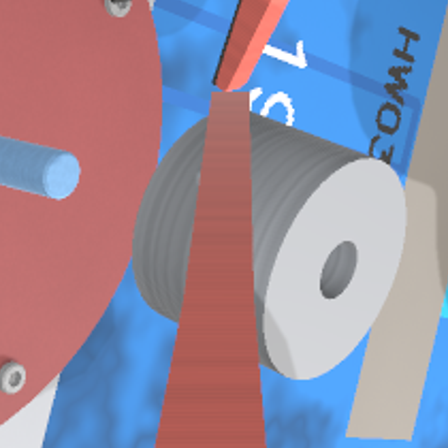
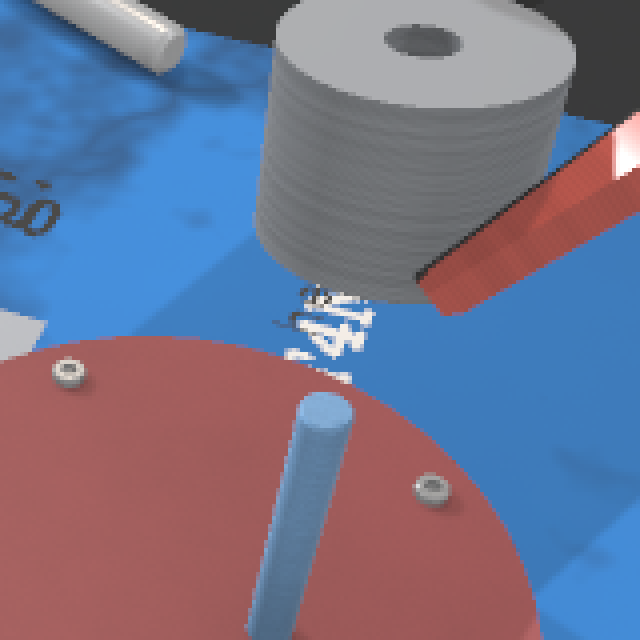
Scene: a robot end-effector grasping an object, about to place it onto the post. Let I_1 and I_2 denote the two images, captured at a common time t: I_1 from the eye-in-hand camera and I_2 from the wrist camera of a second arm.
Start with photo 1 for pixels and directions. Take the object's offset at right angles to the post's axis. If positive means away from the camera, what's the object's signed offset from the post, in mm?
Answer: -1 mm
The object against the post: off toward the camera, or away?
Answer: toward the camera
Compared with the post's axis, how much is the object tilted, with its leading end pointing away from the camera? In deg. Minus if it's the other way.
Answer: -4.3
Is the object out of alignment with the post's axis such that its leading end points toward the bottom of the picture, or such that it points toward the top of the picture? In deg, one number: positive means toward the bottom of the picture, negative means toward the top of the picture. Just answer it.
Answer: -7.9
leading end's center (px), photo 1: (208, 213)
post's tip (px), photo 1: (63, 175)
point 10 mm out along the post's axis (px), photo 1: (114, 187)
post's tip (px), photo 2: (327, 410)
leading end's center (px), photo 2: (387, 230)
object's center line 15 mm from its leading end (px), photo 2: (412, 97)
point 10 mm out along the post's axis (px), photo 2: (342, 351)
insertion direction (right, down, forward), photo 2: [0.00, 0.62, 0.78]
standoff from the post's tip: 28 mm
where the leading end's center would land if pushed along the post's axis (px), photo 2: (338, 411)
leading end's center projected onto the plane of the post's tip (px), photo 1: (56, 176)
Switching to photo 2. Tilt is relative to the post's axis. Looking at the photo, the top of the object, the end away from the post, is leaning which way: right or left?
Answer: left
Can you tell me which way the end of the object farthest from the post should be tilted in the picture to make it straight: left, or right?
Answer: Right
